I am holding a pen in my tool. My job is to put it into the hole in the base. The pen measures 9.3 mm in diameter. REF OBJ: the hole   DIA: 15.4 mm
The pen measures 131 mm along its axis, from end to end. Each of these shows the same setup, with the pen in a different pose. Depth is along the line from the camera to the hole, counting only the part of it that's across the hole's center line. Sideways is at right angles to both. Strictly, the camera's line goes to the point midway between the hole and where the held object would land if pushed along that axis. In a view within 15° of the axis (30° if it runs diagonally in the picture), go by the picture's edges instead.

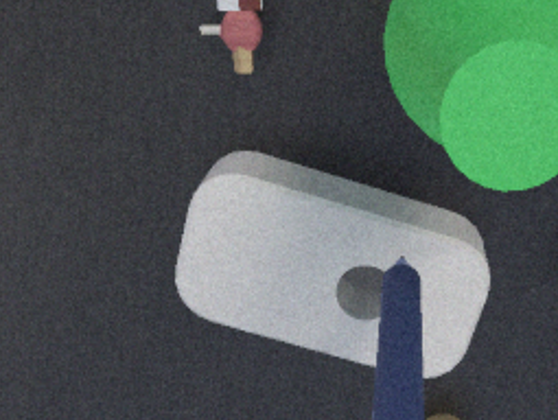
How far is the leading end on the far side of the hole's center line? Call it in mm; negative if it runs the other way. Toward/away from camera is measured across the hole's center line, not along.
-10

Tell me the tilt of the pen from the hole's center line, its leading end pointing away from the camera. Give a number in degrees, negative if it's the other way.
0

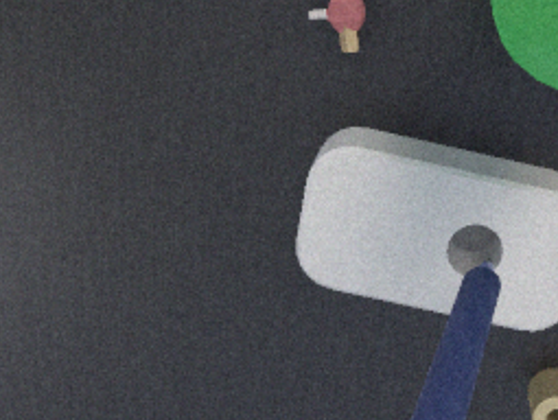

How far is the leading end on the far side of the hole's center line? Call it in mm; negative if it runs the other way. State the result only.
-5

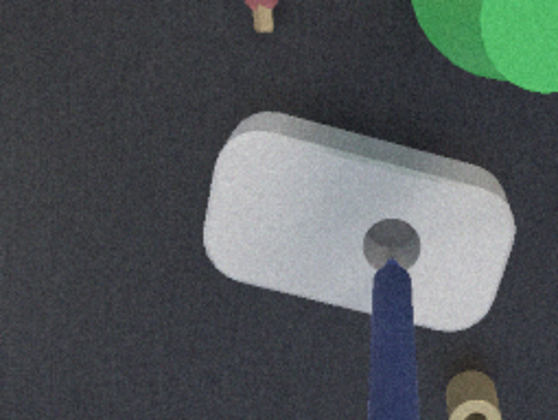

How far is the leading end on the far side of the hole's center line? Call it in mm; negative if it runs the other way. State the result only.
0

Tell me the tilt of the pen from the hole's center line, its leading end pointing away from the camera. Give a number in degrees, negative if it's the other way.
0

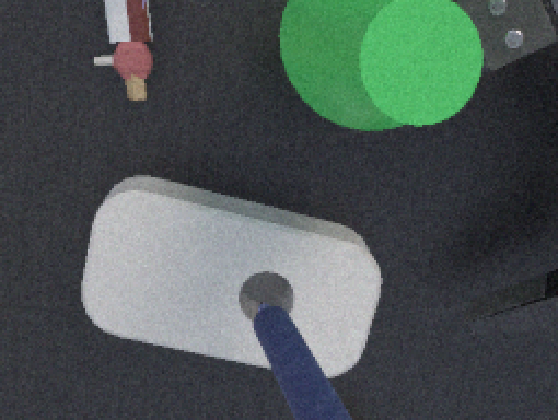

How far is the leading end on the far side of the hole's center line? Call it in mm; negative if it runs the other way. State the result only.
-5

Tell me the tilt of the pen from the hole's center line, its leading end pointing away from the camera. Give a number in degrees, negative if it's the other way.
-1

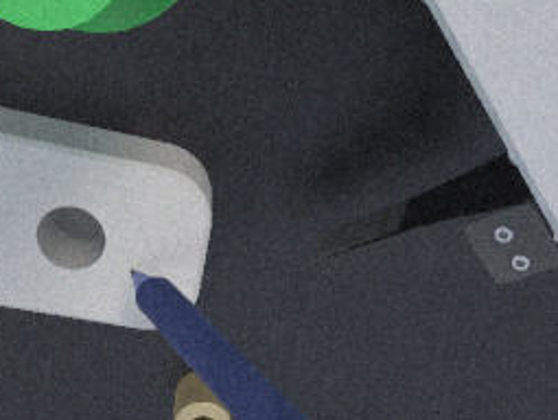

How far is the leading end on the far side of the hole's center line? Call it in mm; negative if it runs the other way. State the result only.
3

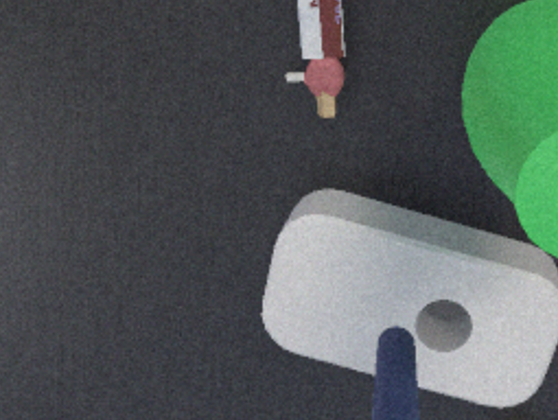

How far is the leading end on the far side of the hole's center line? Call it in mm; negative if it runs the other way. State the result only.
-1

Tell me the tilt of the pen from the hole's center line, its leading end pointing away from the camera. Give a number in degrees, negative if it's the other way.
10

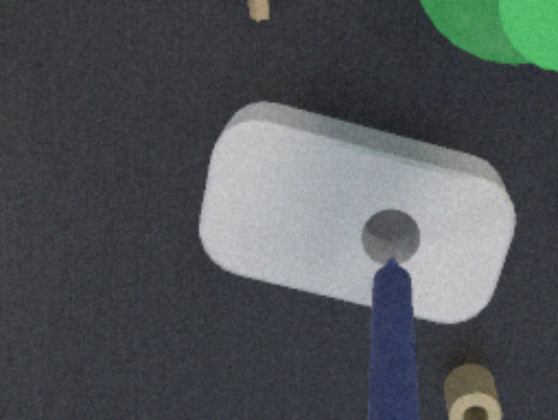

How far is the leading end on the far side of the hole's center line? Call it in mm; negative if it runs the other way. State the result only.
3

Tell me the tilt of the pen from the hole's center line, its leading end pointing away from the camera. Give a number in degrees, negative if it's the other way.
0

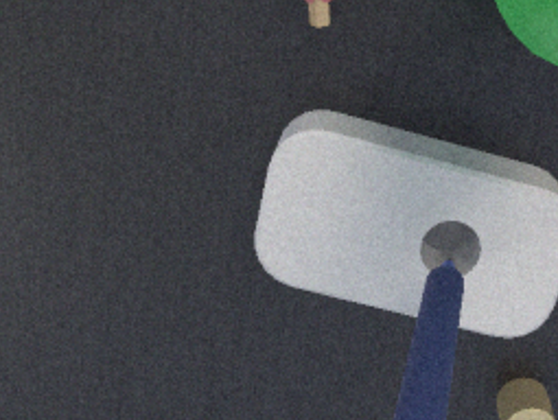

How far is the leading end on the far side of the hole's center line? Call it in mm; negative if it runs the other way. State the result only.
2
